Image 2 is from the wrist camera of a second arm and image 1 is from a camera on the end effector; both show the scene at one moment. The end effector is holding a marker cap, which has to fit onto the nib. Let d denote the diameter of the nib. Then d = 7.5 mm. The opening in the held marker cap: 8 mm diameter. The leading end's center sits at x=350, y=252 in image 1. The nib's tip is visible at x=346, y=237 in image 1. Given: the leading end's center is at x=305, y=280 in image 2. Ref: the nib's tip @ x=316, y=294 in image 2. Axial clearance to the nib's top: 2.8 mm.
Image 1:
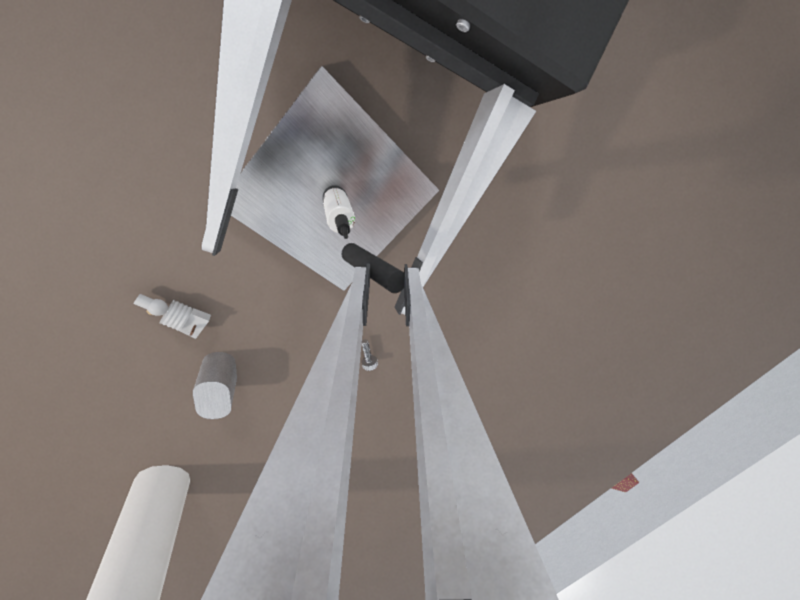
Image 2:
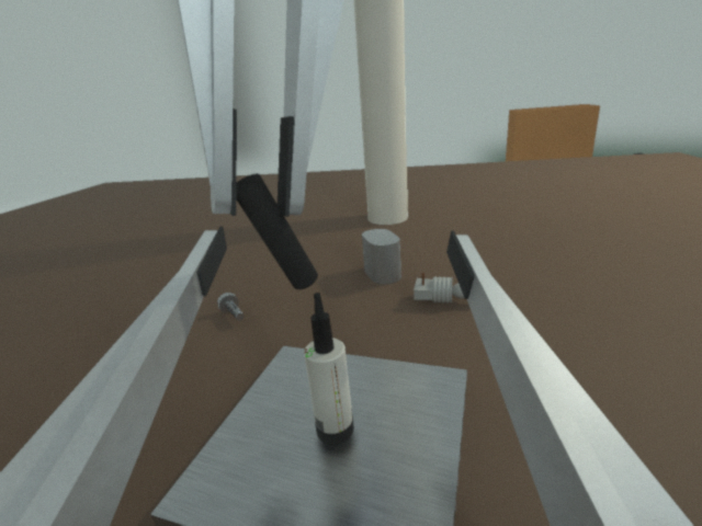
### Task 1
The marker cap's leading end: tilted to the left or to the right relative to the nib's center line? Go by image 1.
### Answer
left
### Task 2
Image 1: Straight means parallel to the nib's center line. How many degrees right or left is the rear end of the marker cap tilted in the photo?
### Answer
22° right.
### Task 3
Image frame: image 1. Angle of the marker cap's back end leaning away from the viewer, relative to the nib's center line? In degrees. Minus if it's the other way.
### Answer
0
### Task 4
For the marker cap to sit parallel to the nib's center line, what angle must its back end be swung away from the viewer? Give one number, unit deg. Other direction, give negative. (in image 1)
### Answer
0
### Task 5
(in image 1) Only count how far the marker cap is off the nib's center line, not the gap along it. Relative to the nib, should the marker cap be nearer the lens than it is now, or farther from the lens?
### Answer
Nearer
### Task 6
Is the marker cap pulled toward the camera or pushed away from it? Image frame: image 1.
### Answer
pushed
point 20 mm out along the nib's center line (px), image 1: x=351, y=254
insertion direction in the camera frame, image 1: [-0.24, -0.53, 0.81]
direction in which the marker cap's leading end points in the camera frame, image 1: [-0.58, -0.39, 0.72]
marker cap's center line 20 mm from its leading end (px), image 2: x=279, y=237
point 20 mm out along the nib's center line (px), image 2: x=309, y=240
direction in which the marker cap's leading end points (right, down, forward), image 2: [0.37, 0.73, 0.57]
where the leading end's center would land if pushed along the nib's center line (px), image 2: x=306, y=287
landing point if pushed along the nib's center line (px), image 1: x=349, y=249
